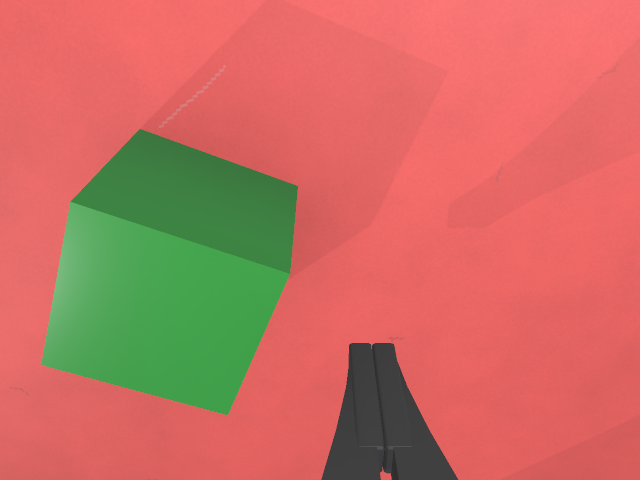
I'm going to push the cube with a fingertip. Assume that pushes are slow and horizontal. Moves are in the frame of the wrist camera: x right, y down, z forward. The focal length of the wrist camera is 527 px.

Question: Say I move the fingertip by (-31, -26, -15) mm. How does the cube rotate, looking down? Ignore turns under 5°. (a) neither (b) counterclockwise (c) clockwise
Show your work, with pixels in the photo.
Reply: The push goes from (370, 354) to (249, 260).
In the photo, it goes mostly left.
The center of mass is at (182, 266). Projected to the push's height, it's at (171, 293).
The push's line passes above the center of mass.
Pushing left, above the center of mass, turns it counterclockwise.
Answer: b
